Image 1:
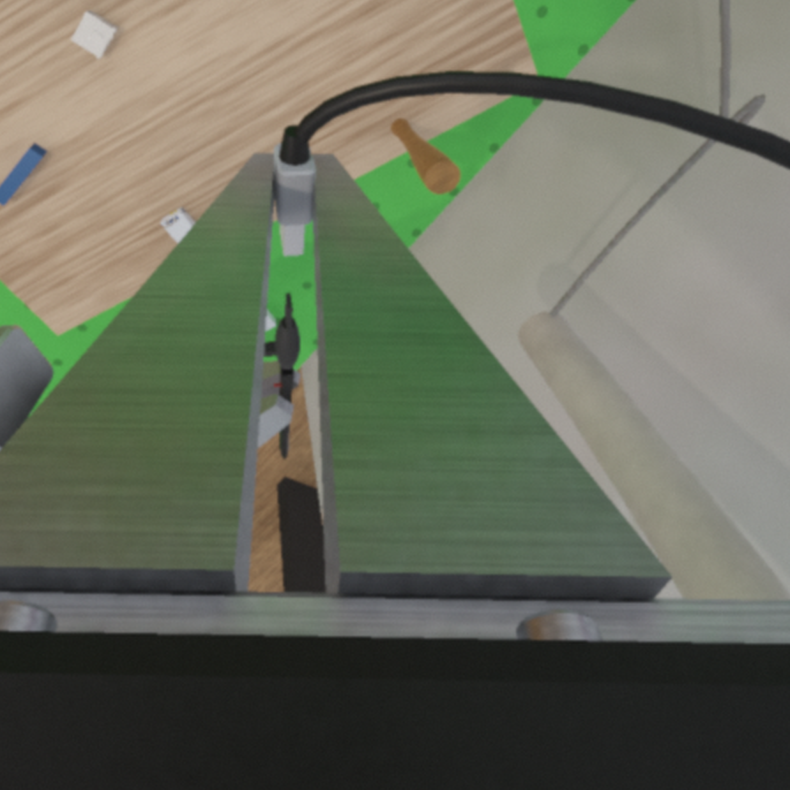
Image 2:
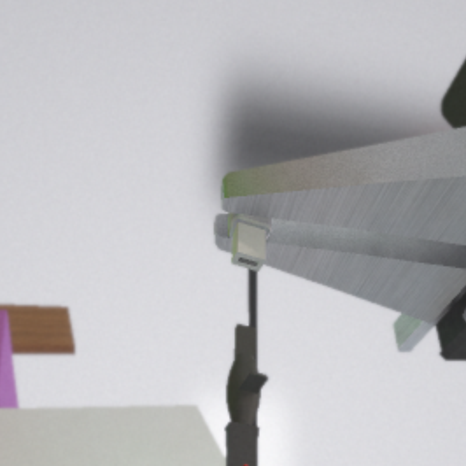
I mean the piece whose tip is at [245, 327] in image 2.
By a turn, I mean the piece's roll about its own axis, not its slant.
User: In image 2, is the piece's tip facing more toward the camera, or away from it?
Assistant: Away
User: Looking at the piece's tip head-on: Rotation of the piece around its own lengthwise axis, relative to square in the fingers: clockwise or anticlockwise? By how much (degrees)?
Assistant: 19 degrees anticlockwise
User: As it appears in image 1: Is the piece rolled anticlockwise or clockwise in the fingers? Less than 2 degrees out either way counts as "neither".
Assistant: Anticlockwise
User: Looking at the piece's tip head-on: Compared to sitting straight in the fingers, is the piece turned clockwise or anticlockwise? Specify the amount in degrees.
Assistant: 19 degrees anticlockwise
